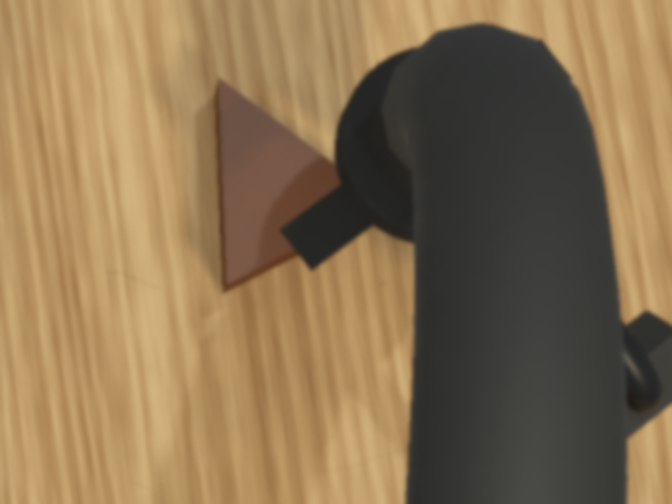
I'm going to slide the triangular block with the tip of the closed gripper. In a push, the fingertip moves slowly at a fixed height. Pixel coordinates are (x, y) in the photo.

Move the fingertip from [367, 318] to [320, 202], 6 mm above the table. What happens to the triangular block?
It slides, and turns counterclockwise by about 20° (seen from above).

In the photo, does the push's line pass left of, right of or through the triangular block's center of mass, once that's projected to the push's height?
Right of it

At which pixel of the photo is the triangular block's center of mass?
[273, 194]
